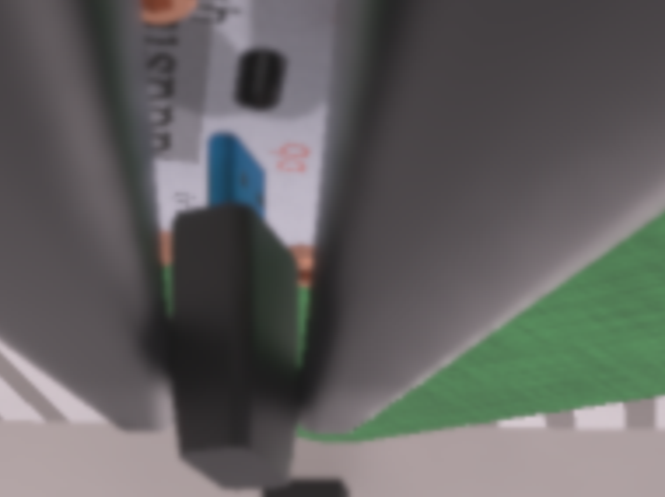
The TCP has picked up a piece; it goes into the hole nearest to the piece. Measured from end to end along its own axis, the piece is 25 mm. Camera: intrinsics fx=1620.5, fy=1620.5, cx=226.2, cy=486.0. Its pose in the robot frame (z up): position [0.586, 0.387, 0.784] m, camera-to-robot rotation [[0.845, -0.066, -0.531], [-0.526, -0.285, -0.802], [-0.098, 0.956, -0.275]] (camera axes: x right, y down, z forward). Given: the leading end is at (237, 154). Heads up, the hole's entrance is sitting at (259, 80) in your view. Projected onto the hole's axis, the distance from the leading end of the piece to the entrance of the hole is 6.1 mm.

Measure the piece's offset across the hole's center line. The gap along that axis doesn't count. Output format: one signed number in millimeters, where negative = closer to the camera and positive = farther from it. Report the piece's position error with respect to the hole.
0.9
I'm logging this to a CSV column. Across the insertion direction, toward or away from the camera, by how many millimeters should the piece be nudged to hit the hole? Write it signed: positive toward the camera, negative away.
0.9
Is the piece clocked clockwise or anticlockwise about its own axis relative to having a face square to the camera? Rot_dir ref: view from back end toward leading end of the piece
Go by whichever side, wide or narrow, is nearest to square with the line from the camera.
anticlockwise
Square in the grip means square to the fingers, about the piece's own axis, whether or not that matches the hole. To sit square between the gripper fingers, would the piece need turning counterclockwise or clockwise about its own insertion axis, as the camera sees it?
Clockwise
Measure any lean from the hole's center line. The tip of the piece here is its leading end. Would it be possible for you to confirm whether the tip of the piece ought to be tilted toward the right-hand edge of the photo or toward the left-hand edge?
It ought to be tilted toward the right-hand edge.
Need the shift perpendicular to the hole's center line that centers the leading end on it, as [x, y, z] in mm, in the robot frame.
[1.4, 0.1, 0.0]
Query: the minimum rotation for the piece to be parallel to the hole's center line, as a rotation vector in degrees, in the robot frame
[-3, -4, 0]
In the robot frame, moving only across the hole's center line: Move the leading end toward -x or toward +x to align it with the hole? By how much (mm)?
+x, 1.4 mm
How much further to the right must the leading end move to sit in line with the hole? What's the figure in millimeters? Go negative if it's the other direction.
1.1
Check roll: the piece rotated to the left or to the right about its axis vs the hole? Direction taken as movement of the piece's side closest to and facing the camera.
left
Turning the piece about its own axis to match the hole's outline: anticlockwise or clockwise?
clockwise
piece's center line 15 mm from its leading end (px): (236, 335)
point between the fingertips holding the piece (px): (236, 405)
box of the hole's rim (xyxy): [238, 50, 281, 108]
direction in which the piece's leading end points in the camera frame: [0.01, -0.96, 0.28]
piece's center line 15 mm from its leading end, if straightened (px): (218, 334)
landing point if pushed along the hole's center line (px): (244, 84)
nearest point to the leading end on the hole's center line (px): (252, 150)
